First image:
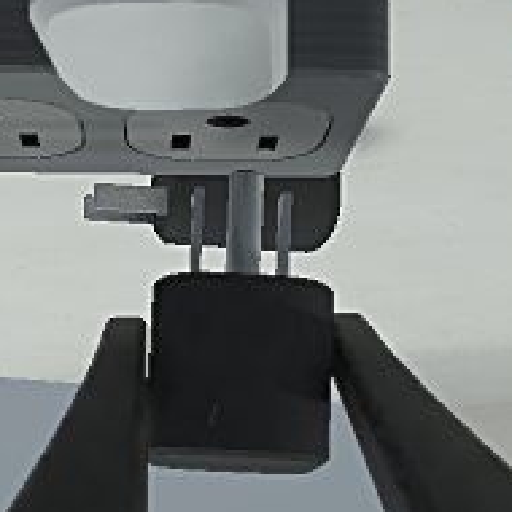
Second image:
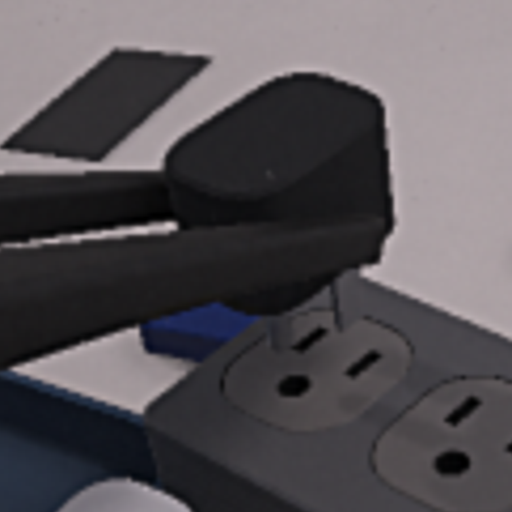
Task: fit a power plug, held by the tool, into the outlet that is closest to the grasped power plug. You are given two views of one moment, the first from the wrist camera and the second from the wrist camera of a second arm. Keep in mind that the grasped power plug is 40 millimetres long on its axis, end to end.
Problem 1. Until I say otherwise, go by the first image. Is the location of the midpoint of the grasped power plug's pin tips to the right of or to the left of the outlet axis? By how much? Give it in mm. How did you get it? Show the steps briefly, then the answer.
Tip at (244, 184), outlet at (226, 133)
Gap along the axis ≈ 7.2 mm
Pushed straight in, it lands at (244, 135)
Its miss has a component of 18.0 px to the right
Scale that way ≈ 6.96 px/mm
Offset = 18.0 / 6.96 = 2.6 mm
Final answer: right, 2.6 mm
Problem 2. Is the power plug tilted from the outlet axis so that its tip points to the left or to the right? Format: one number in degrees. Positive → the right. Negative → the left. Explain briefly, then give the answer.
Tip at (244, 184)
30 mm back along its center line: (235, 392)
If it were straight, that would be at (243, 393)
The difference has a component of 8.3 px to the left
At about 7.18 px/mm, that's 8.3 / 7.18 = 1.2 mm
Its tail end leans asin(1.2 / 30) = 2° that way, so its tip points to the right
Final answer: 2
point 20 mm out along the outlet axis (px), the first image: (225, 270)
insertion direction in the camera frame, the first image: [0.01, -0.98, 0.17]
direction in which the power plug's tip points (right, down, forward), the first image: [0.05, -0.98, 0.20]
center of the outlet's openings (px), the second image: (316, 367)
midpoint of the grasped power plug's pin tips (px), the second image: (304, 325)
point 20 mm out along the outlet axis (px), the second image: (300, 273)
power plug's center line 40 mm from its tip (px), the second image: (274, 128)
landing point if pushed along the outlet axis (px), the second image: (310, 358)
